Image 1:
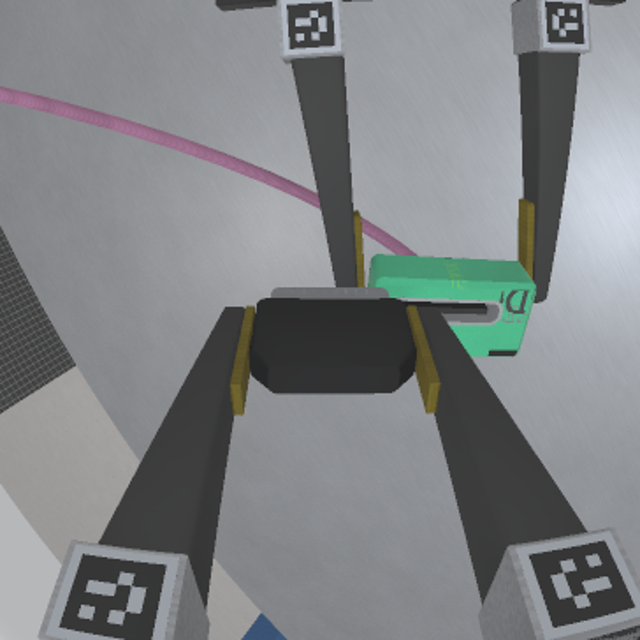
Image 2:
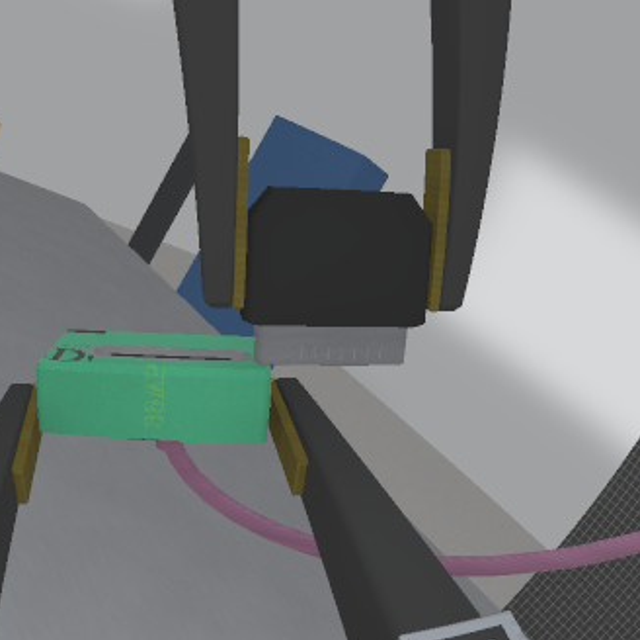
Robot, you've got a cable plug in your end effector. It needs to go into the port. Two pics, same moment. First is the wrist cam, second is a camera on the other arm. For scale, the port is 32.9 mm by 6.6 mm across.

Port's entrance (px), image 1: [445, 312]
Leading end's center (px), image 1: [330, 296]
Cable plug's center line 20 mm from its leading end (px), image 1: [332, 340]
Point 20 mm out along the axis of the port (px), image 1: [461, 353]
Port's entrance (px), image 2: [170, 353]
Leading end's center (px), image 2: [330, 361]
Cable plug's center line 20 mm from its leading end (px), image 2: [337, 265]
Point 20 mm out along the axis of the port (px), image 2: [172, 260]
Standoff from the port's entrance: 0.6 mm
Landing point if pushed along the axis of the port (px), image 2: [329, 364]
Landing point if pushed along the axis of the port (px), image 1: [329, 295]

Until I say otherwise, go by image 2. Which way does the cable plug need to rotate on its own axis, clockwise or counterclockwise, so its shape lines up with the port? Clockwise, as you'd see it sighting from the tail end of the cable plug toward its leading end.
Clockwise

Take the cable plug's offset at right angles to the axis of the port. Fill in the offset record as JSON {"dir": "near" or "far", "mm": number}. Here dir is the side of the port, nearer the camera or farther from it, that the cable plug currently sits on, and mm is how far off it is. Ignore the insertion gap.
{"dir": "near", "mm": 1.4}

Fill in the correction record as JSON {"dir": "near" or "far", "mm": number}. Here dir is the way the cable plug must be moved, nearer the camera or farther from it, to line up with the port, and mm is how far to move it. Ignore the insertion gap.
{"dir": "far", "mm": 1.4}

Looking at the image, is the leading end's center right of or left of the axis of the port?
Right

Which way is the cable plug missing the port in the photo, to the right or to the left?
It's missing it to the right.

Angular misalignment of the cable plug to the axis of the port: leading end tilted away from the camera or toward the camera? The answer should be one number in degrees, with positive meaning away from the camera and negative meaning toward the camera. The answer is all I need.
-1
